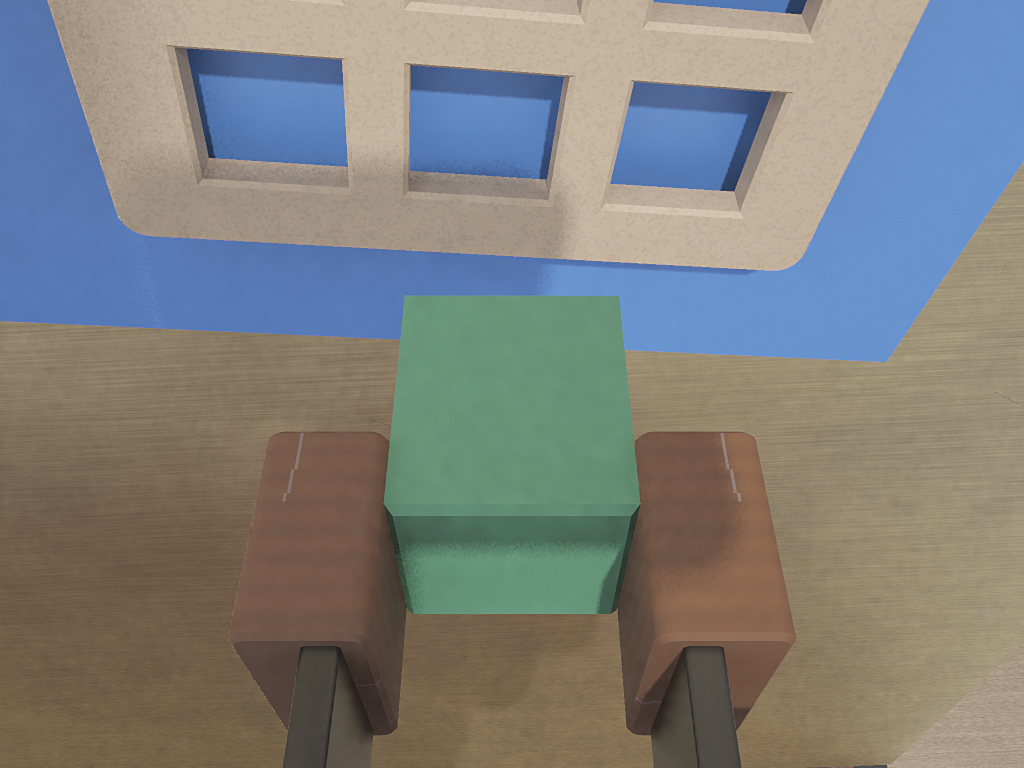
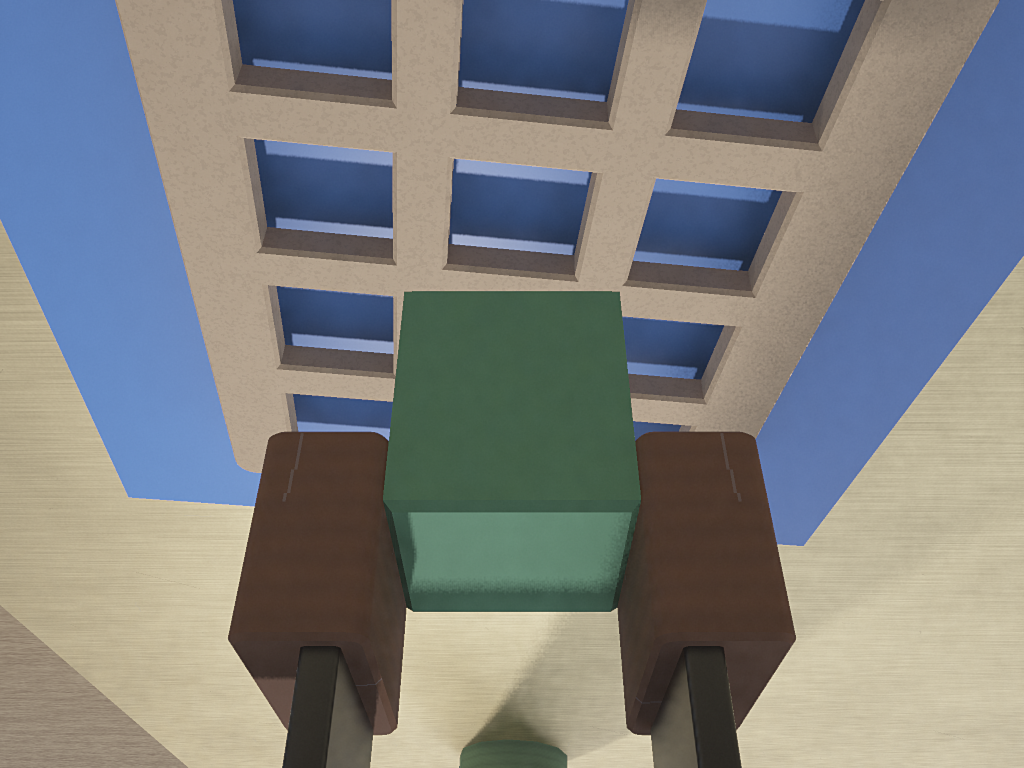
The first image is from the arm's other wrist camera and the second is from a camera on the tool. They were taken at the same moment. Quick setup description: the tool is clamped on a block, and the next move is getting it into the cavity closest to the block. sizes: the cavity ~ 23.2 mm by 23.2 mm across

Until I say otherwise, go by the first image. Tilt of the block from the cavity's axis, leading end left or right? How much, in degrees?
1.4° right
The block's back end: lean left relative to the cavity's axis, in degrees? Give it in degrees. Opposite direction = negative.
1.4
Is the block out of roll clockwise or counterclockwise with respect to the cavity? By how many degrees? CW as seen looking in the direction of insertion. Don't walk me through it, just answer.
5.8° counterclockwise
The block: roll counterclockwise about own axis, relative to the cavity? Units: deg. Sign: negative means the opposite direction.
5.8
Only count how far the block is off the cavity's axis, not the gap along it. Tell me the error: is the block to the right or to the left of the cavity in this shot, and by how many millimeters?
To the right, 3.0 millimeters
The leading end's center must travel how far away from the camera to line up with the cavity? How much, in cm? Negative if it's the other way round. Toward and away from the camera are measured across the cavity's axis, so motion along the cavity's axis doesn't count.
0.78
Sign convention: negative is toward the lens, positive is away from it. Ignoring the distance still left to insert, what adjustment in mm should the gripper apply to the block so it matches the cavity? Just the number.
7.8
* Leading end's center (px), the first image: [512, 358]
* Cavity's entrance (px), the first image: [484, 140]
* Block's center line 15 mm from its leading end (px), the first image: [512, 470]
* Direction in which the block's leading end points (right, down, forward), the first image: [0.00, -0.79, 0.62]
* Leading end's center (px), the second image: [511, 354]
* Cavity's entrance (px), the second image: [542, 47]
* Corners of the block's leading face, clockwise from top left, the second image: [412, 291], [611, 291], [596, 408], [427, 408]
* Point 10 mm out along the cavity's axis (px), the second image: [542, 88]
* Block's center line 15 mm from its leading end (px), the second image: [511, 467]
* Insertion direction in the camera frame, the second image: [0.03, -0.78, 0.62]
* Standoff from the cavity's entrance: 4.99 cm
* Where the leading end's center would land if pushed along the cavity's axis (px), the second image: [520, 95]
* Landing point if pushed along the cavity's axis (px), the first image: [503, 96]
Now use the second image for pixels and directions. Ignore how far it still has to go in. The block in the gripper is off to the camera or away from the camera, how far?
Away from the camera, 7.8 mm.
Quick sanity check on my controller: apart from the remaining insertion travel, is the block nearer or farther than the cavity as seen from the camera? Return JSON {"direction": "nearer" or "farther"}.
{"direction": "farther"}
